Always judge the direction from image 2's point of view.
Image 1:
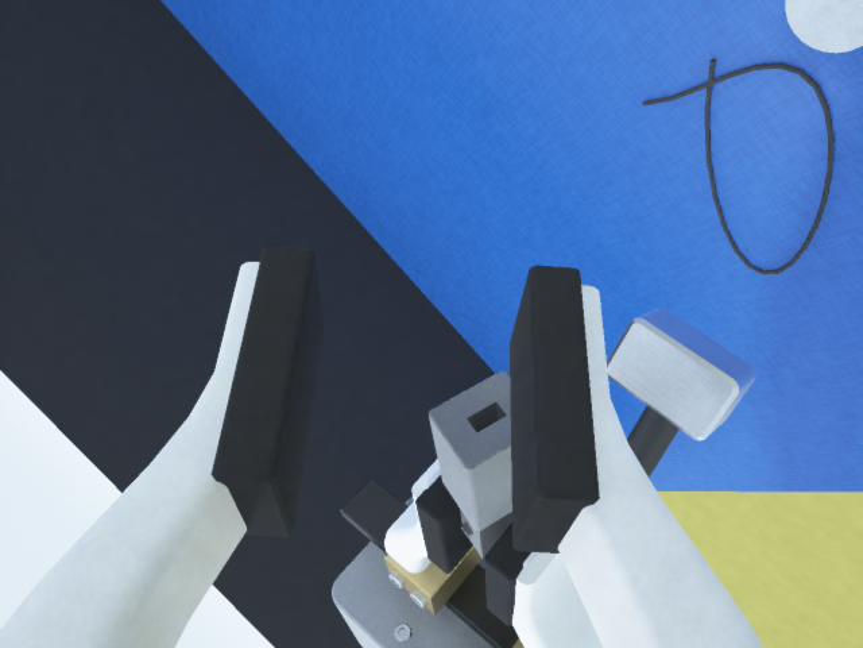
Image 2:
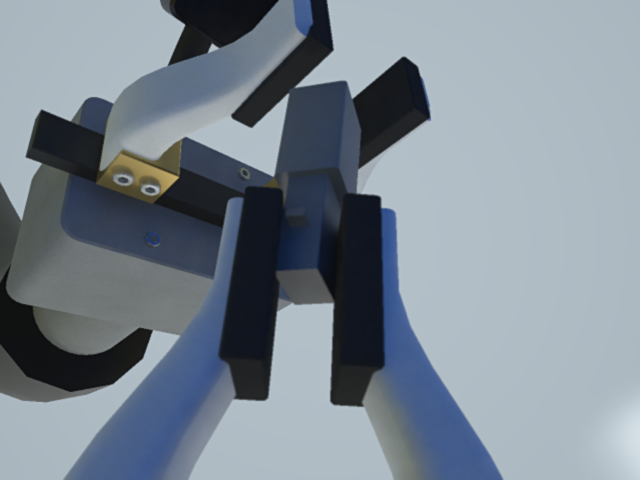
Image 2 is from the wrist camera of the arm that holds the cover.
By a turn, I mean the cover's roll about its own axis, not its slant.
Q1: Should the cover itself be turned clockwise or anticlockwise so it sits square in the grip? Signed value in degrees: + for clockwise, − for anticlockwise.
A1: 18
